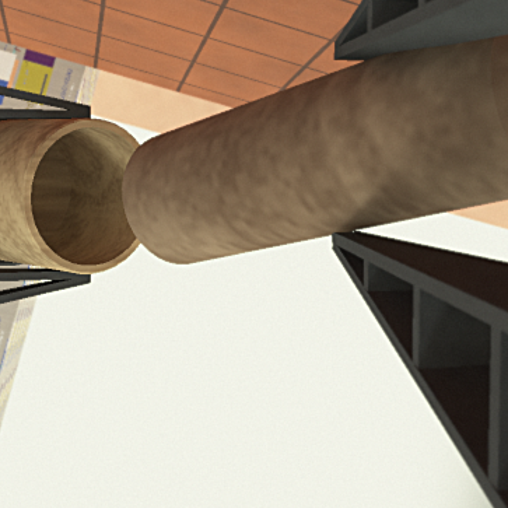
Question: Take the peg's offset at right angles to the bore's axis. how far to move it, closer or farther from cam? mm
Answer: closer, 2.2 mm
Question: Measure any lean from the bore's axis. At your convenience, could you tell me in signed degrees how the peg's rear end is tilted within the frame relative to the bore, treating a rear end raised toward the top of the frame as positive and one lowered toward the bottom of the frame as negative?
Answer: +12°
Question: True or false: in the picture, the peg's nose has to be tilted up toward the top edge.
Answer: True
